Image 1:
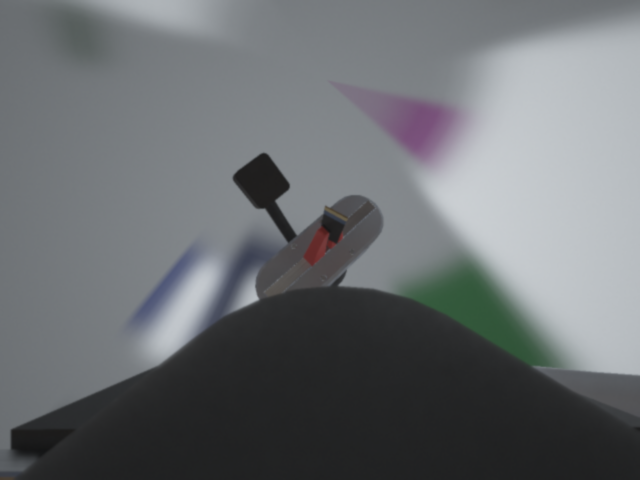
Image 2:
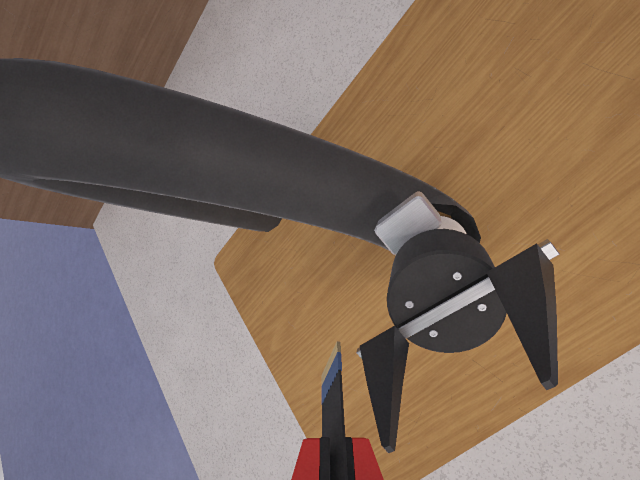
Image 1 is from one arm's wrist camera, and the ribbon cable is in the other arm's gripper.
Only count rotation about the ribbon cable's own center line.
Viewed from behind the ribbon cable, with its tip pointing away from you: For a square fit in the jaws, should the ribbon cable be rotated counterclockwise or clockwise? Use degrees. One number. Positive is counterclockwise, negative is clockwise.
18
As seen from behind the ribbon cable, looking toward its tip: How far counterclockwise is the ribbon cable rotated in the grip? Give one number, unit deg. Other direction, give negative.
-18
